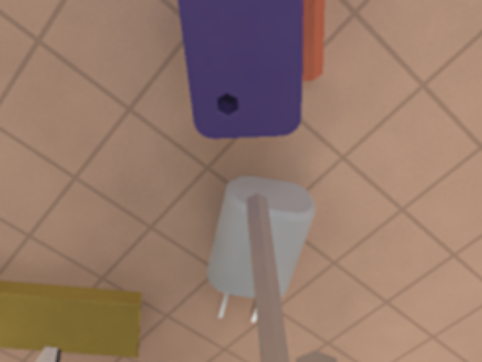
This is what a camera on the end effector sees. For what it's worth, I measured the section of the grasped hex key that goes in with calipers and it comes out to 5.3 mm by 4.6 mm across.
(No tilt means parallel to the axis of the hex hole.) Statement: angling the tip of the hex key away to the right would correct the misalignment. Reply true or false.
true
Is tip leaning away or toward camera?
away
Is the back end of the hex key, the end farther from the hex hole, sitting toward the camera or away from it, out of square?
Toward the camera
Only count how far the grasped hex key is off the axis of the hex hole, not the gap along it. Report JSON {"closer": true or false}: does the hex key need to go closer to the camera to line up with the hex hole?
{"closer": true}
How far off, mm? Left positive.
-9.7 mm
